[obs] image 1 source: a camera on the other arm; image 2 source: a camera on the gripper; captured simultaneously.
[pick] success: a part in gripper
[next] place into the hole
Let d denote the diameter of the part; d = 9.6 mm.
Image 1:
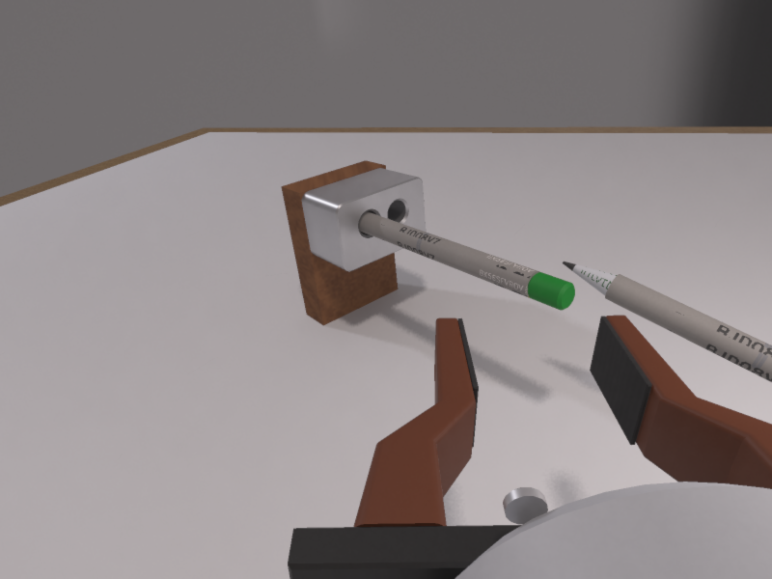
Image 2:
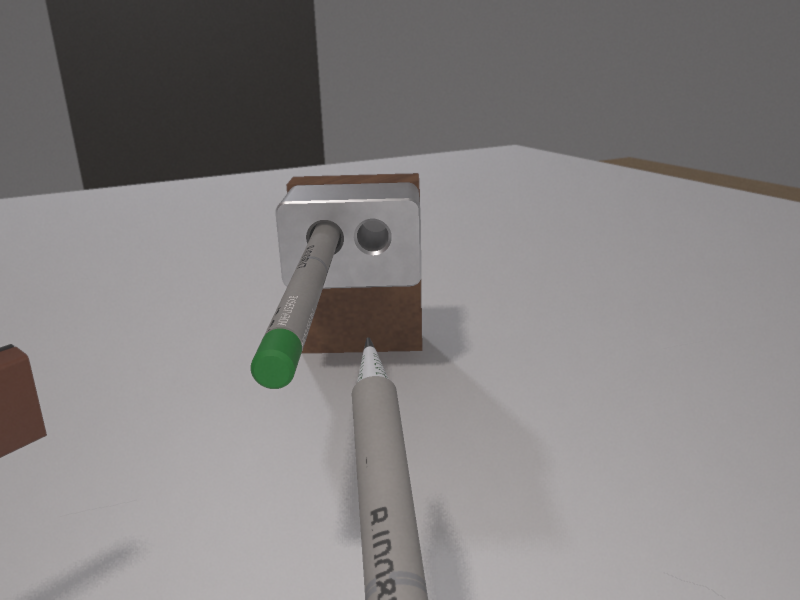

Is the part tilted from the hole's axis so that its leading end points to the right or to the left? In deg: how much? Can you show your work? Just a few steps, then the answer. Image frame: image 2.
Leading end at [368, 339]
50 mm back along its center line: [387, 512]
If it were straight, that would be at [353, 464]
The difference has a component of 41.0 px to the right
At about 5.87 px/mm, that's 41.0 / 5.87 = 7.0 mm
Its back end leans asin(7.0 / 50) = 8° that way, so its leading end points to the left
So: 8° left
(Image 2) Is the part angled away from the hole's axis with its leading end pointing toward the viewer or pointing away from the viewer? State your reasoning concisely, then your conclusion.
If it were straight, the part would be seen about 25° from end-on
It's seen about 37° from end-on
Its back end leans 37 - 25 = 12° away from the viewer, so its leading end points toward the viewer
So: toward
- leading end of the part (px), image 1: [563, 262]
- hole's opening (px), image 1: [398, 212]
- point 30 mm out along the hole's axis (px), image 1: [442, 227]
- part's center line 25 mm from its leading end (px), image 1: [629, 294]
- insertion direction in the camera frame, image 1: [-0.63, -0.32, 0.71]
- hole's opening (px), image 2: [372, 237]
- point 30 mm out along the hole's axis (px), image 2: [368, 262]
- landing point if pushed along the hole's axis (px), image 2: [380, 236]
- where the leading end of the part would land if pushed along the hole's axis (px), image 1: [402, 210]
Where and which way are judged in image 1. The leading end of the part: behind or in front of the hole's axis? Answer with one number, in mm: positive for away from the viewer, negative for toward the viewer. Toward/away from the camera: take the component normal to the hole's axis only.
2.4
